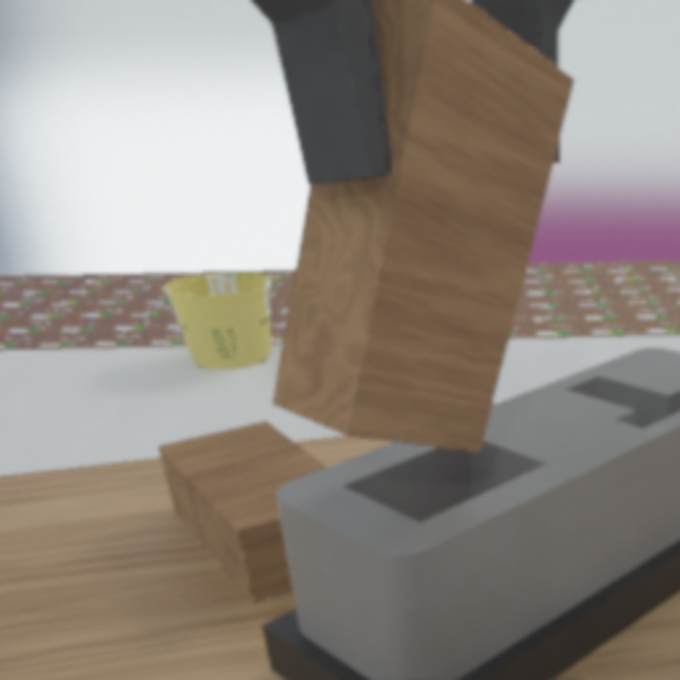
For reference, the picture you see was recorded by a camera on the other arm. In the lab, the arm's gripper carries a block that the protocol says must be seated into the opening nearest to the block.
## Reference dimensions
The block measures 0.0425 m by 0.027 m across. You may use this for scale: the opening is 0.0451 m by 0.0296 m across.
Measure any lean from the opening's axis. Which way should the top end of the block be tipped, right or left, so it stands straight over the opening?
It should be tipped left.
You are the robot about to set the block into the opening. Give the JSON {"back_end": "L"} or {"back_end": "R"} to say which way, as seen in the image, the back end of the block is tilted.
{"back_end": "R"}
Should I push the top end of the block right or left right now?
Left
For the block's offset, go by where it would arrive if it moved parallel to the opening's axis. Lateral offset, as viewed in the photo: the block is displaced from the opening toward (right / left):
Left
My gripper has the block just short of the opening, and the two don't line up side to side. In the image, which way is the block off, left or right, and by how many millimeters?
Left, 15.4 mm
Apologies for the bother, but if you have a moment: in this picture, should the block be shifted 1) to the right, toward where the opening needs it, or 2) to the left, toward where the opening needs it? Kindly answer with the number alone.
1
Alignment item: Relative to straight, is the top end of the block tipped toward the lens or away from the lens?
The top end is tipped 14° away from the lens.
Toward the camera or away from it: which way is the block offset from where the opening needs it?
Toward
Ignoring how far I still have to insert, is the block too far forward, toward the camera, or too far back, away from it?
It's too far forward.
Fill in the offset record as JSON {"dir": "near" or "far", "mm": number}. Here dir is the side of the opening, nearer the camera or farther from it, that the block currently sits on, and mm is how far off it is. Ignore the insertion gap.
{"dir": "near", "mm": 10.2}
